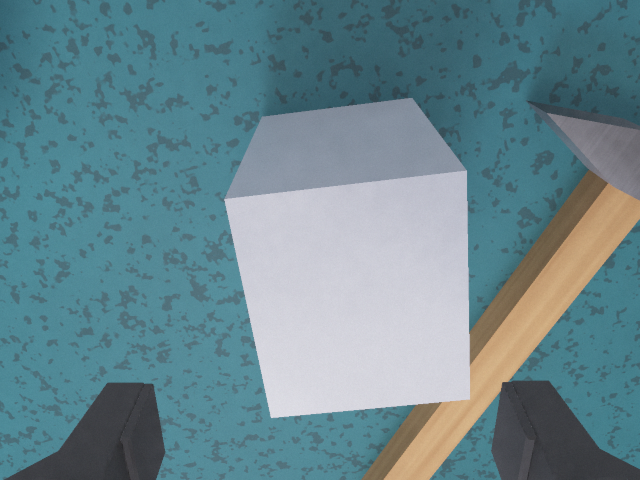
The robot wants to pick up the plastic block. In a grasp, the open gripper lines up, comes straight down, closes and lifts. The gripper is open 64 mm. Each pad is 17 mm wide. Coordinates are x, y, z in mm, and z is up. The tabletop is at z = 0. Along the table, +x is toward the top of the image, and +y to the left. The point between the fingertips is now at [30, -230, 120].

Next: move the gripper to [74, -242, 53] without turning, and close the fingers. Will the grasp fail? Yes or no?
Yes

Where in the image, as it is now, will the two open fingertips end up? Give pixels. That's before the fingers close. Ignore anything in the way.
[250, 112] and [490, 110]
